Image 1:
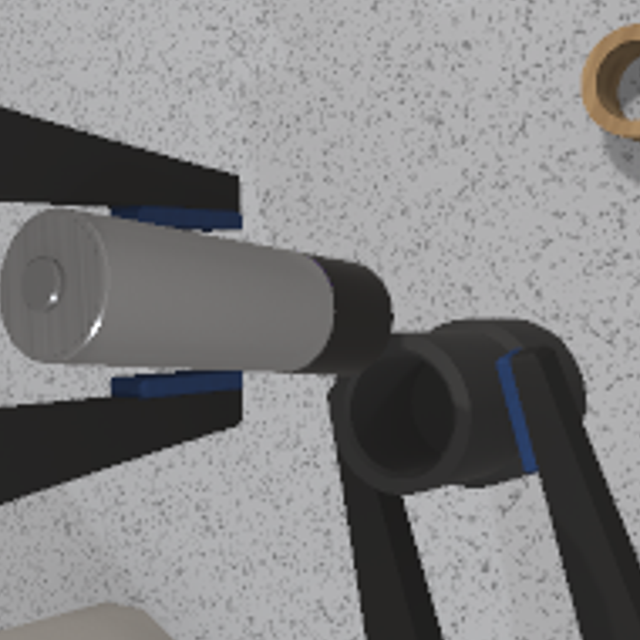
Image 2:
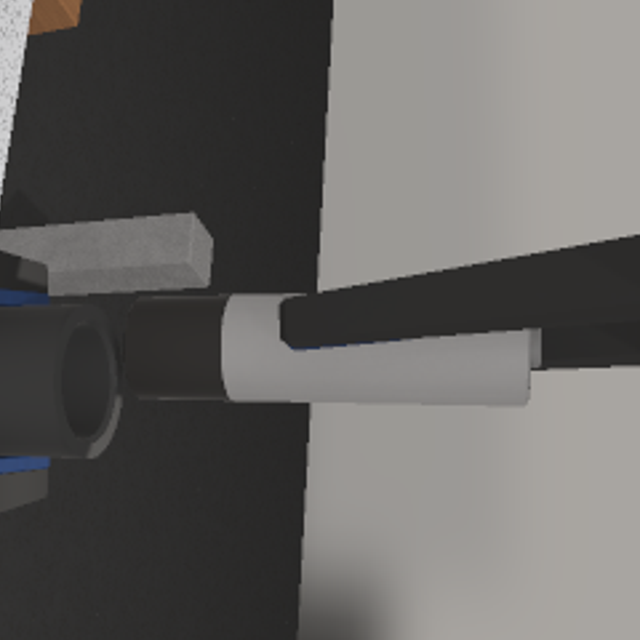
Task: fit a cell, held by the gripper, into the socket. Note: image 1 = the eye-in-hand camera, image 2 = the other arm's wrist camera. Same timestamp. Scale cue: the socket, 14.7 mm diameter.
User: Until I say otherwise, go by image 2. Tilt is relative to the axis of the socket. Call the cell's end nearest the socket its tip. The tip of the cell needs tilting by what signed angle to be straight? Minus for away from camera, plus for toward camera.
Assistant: -3.9°

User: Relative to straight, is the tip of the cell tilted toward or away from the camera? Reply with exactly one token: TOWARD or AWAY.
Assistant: TOWARD

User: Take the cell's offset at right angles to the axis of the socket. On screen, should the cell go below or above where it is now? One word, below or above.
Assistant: below

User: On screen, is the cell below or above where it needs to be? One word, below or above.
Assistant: above

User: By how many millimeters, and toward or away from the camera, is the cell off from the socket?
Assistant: 12.6 mm away from the camera.

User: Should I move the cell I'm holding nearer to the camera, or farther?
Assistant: I should move it nearer.

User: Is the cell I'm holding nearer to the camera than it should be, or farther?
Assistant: It's farther than it should be.
